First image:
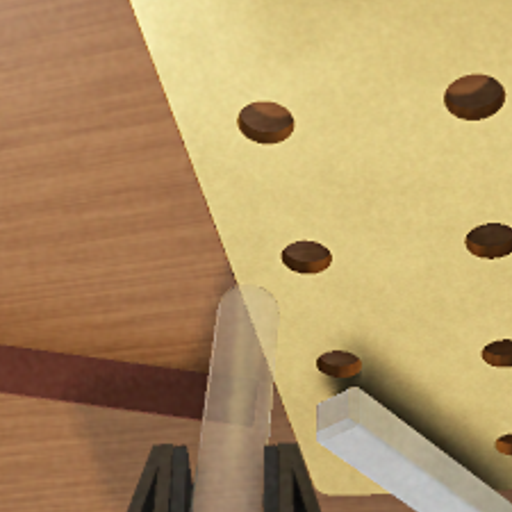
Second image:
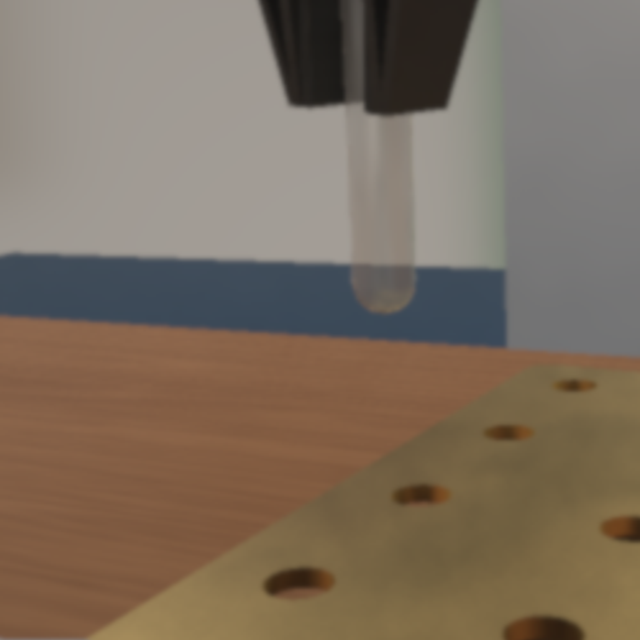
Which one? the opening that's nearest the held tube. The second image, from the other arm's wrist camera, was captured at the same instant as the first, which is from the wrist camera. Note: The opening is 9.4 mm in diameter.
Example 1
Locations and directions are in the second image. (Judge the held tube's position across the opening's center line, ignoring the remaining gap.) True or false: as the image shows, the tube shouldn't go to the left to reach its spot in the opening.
True
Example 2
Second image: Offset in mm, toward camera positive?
4.9 mm
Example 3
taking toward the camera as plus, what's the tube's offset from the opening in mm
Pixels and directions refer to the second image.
+4.9 mm
